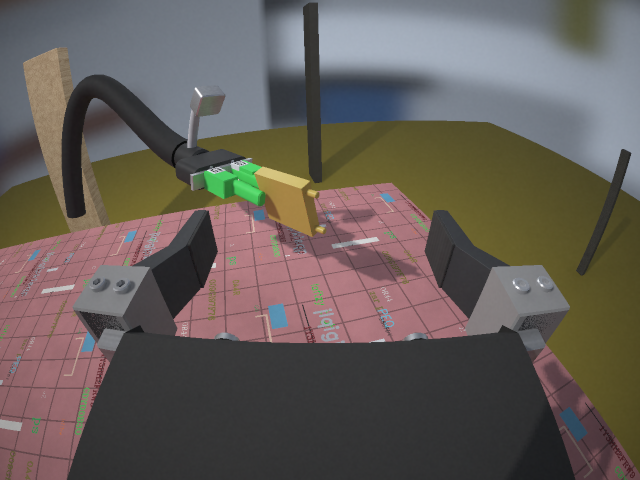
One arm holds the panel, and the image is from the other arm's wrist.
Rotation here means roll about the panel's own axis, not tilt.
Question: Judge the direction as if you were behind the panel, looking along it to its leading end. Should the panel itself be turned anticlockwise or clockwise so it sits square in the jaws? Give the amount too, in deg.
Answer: Anticlockwise, 19.6 degrees
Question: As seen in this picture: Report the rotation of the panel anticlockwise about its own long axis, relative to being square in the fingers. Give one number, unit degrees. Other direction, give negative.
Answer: 19.6
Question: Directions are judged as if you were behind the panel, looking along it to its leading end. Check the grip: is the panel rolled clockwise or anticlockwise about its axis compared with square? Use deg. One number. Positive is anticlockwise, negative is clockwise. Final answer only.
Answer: -19.6
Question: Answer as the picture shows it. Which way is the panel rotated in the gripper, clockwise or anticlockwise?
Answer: Anticlockwise
